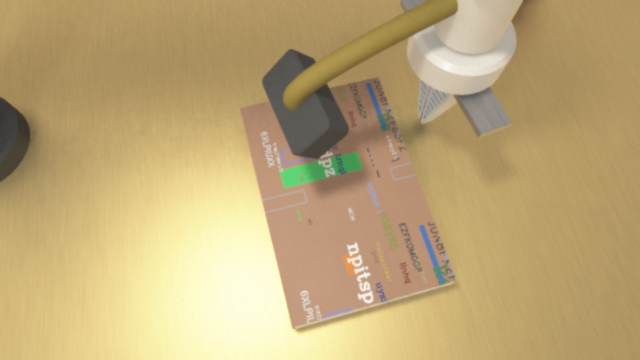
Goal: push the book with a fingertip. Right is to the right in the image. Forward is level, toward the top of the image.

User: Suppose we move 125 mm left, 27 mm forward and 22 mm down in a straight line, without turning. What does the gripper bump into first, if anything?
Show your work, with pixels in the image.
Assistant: Path of the gripper's tip: (424, 118) to (286, 104)
Height above the table: 8 mm to -14 mm
After 28 mm, a finger hits the book at (386, 99).
Answer: The book
